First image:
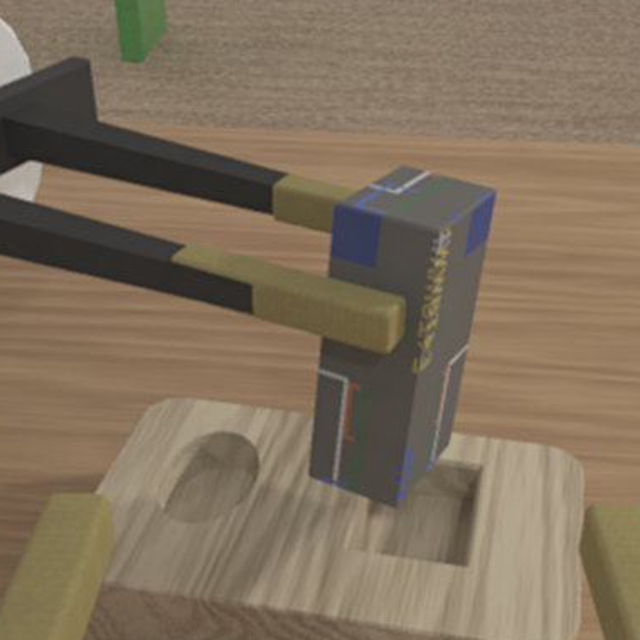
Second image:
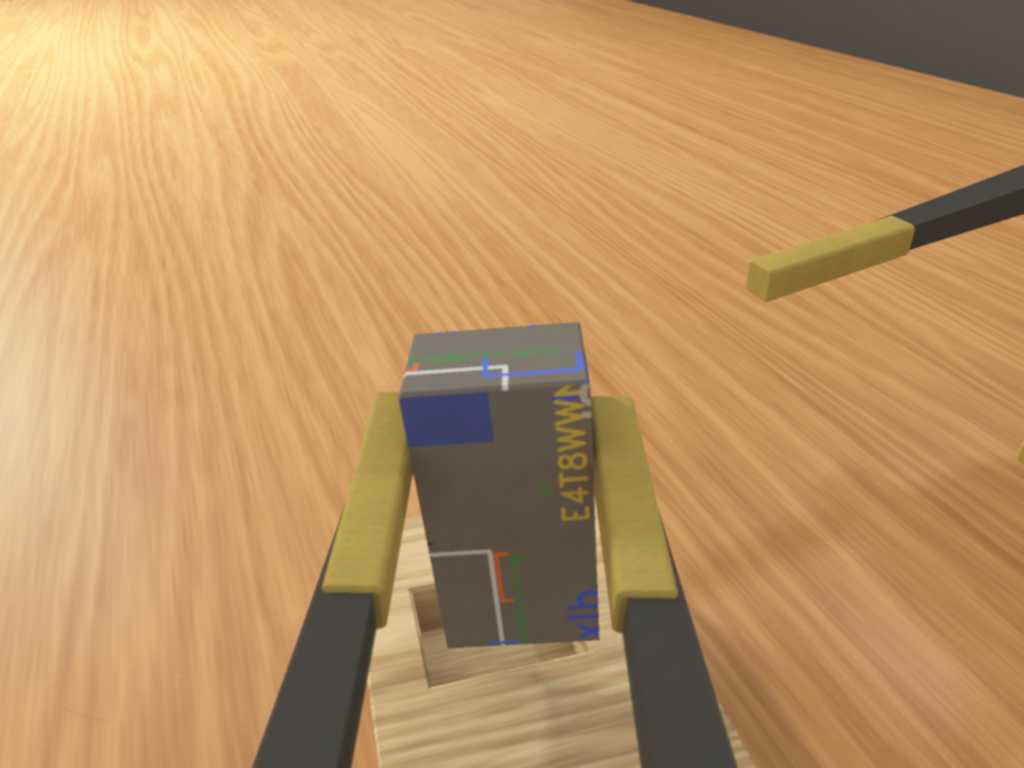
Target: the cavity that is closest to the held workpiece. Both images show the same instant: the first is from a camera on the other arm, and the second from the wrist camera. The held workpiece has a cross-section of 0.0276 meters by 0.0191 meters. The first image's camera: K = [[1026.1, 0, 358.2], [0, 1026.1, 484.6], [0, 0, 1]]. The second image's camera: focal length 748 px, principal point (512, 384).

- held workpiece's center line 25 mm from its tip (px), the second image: (511, 505)
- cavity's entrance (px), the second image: (497, 618)
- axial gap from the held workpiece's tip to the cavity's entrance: 0.012 m
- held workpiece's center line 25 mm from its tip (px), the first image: (396, 351)
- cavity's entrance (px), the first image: (417, 504)

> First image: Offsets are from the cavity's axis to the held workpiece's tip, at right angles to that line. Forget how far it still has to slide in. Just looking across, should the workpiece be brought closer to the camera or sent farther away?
farther away

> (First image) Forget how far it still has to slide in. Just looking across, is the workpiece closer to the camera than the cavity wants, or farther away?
closer

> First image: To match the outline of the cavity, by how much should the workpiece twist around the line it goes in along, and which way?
Anticlockwise, 16°.

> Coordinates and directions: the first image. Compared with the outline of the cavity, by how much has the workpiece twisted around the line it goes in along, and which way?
Clockwise, 16°.
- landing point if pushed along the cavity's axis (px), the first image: (378, 507)

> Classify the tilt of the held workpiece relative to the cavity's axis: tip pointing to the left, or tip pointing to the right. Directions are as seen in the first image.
left

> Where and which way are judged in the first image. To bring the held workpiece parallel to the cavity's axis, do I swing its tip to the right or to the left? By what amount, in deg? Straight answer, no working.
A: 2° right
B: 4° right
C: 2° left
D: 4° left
B
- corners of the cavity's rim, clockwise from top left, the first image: (375, 452), (479, 466), (464, 564), (347, 546)
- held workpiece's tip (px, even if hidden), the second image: (523, 605)
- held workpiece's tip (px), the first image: (380, 461)
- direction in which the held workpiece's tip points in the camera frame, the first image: [-0.11, 0.82, 0.56]
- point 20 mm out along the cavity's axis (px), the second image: (499, 550)

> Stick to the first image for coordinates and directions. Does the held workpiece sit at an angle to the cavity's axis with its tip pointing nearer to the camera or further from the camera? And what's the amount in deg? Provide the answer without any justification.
nearer, 5°

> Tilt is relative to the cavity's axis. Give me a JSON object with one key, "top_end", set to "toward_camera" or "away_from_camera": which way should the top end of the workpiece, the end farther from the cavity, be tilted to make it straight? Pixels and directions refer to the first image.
{"top_end": "toward_camera"}
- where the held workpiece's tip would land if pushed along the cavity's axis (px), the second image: (521, 646)
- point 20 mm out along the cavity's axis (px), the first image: (423, 427)

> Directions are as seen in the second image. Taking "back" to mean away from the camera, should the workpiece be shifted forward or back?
back

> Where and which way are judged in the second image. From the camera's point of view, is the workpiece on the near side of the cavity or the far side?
The near side.

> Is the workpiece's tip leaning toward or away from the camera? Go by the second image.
It's leaning toward the camera.

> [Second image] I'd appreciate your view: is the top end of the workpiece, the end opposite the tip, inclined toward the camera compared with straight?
No
